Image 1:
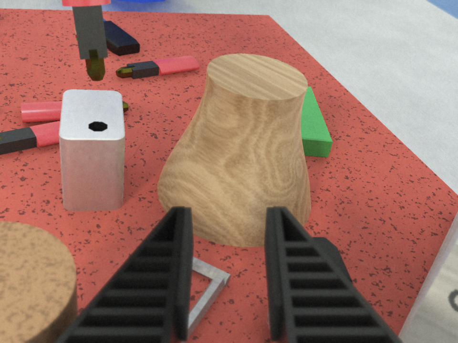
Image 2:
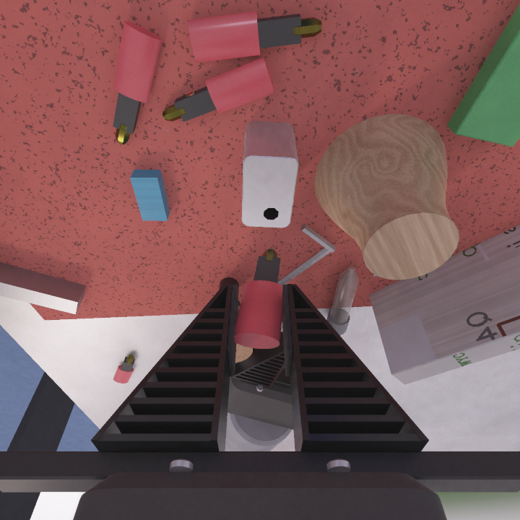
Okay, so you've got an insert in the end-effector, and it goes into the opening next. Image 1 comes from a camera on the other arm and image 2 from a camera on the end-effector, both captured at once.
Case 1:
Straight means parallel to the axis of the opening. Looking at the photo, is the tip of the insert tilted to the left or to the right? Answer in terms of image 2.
To the right.
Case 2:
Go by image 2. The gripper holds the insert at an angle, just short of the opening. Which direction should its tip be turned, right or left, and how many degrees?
Left, 6 degrees
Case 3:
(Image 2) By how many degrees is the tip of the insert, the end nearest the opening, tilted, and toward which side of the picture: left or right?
6° to the right
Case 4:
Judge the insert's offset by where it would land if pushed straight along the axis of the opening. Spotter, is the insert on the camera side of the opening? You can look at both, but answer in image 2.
No
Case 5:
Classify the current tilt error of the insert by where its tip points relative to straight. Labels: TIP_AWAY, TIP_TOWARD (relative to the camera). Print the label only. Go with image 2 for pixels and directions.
TIP_AWAY
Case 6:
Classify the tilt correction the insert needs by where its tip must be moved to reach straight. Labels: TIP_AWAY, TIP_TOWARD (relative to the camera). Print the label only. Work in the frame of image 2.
TIP_TOWARD
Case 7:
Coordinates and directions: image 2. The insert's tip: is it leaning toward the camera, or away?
away
